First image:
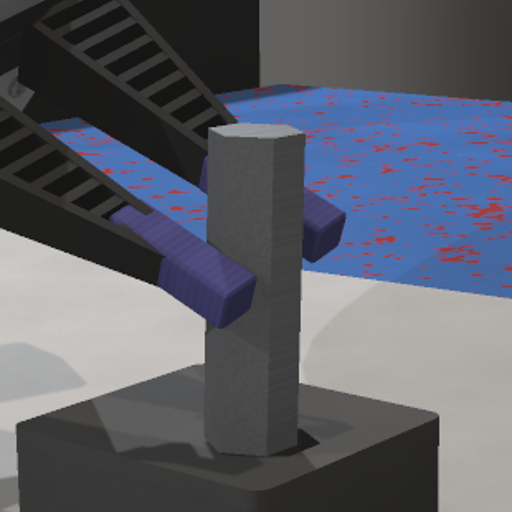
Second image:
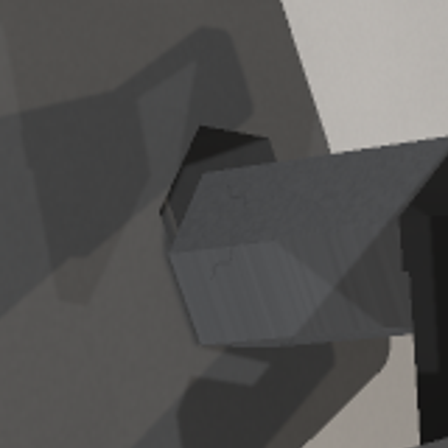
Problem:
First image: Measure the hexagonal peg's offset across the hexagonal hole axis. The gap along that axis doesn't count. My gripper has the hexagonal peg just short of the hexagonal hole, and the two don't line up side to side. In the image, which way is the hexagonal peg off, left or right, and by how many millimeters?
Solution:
Left, 4 mm

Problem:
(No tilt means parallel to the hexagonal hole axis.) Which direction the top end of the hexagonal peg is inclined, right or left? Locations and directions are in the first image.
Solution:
It is inclined to the right.

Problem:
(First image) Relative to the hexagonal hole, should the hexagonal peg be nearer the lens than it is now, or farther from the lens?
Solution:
Farther

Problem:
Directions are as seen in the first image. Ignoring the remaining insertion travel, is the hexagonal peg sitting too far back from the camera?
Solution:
No.
